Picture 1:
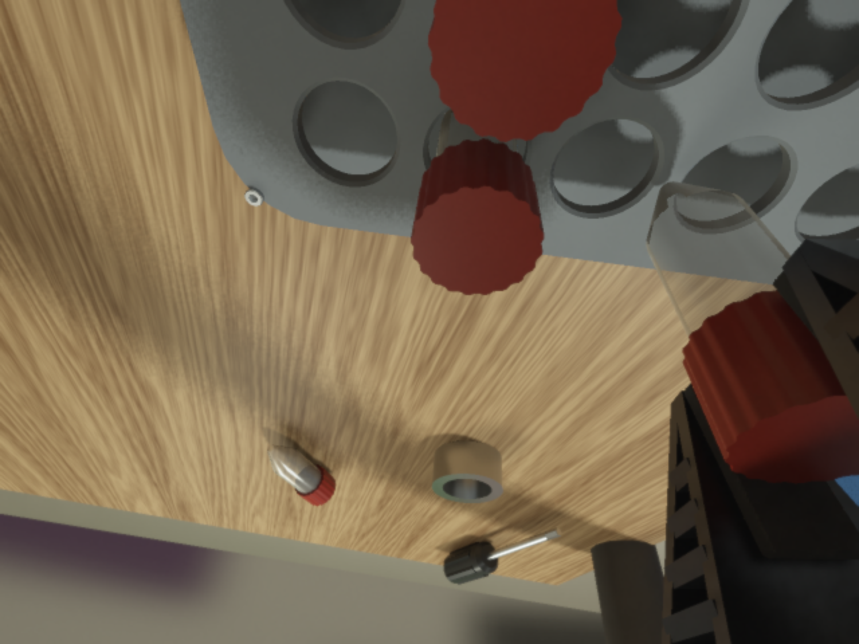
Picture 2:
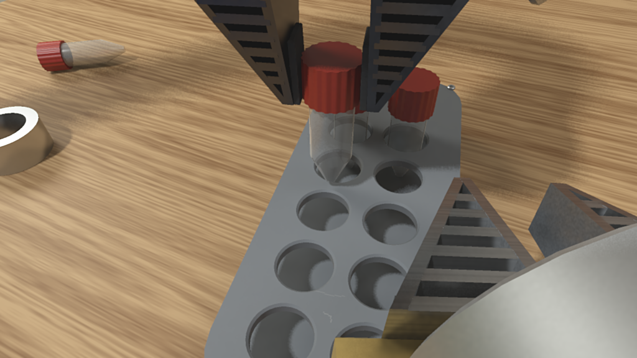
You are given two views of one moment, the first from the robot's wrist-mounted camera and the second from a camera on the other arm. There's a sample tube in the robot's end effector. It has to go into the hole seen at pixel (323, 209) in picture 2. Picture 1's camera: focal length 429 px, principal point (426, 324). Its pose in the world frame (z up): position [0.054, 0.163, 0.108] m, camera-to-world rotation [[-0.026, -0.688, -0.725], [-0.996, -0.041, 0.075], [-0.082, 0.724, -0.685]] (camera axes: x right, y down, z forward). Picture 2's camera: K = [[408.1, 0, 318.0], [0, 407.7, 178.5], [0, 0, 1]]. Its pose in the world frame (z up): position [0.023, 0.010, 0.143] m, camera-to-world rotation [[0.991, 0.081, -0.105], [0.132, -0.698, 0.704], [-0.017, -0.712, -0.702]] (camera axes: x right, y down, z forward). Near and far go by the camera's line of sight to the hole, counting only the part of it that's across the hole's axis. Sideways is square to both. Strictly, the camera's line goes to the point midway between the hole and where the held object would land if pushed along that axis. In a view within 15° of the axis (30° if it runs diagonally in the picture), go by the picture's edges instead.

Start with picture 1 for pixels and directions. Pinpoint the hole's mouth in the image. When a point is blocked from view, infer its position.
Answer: (732, 189)
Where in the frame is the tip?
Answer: (669, 190)
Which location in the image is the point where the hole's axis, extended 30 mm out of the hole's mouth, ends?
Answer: (816, 293)
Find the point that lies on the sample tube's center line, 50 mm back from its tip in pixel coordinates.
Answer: (815, 420)
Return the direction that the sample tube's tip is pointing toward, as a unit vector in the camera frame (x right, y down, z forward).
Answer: [0.07, -0.72, 0.69]
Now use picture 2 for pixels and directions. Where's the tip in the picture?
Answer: (330, 179)
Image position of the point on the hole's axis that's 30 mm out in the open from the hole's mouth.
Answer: (323, 148)
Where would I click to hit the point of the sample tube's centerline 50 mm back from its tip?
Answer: (332, 64)
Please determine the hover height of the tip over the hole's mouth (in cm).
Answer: 0.3 cm
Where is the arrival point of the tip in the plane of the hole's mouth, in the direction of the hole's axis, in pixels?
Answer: (330, 184)
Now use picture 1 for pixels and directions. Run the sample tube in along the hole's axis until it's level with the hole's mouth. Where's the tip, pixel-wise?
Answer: (664, 182)
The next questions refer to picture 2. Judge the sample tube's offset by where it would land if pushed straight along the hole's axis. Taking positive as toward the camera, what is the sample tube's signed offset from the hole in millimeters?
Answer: -13 mm
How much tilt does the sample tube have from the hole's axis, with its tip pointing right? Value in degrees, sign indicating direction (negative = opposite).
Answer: 0
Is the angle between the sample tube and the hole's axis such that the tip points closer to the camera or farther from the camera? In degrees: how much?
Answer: farther, 1°
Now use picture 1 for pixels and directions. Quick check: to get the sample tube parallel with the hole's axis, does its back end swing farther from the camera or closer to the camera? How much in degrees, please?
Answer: 0°
